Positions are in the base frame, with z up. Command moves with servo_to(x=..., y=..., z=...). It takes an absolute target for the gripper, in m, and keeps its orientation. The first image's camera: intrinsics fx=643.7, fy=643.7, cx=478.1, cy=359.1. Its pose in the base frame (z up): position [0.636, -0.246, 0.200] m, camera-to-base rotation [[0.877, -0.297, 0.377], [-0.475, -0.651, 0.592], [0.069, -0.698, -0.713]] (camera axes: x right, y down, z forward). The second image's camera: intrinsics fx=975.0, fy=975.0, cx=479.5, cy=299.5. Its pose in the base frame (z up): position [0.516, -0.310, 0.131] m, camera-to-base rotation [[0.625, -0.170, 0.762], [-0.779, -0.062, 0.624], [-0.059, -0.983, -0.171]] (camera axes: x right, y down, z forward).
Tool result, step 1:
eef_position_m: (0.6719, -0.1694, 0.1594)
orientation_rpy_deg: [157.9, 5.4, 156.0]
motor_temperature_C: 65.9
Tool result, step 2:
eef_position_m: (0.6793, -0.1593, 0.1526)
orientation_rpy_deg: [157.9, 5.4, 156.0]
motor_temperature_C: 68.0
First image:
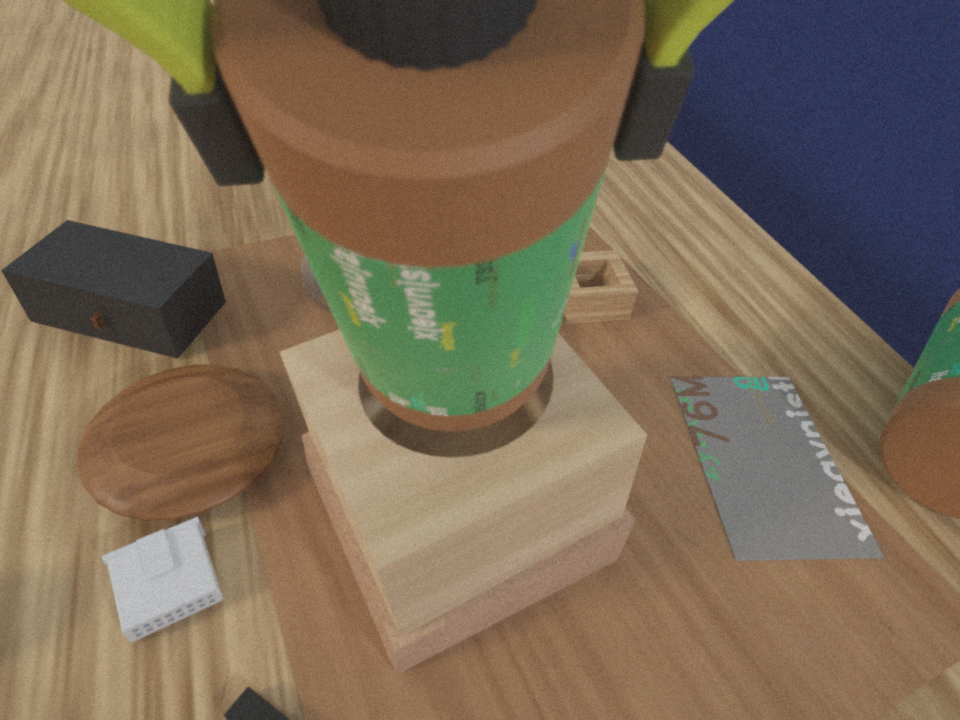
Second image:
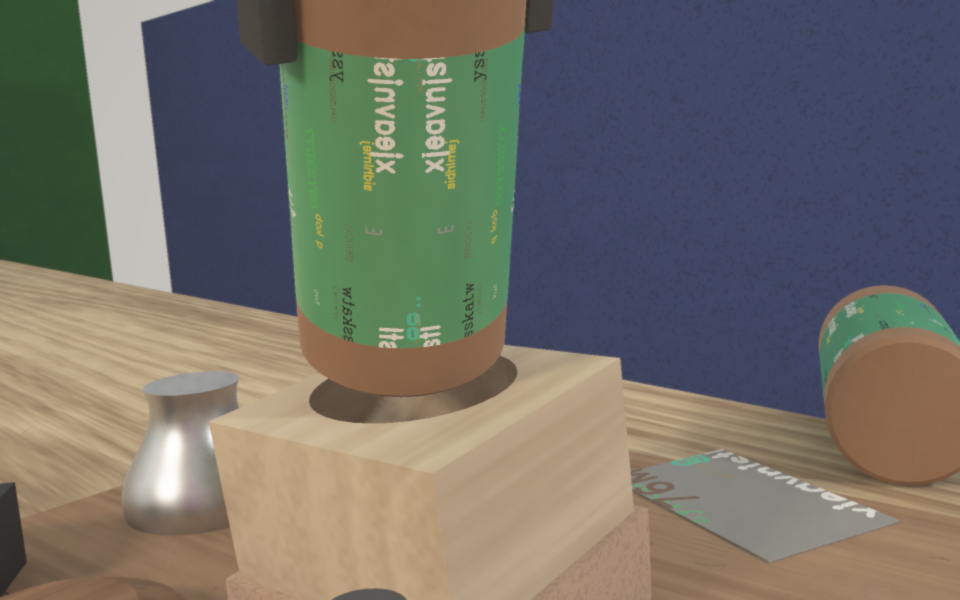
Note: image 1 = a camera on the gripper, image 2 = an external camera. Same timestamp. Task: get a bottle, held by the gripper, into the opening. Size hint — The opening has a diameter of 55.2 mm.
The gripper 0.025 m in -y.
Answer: servo_to(x=0.6793, y=-0.1843, z=0.1526)
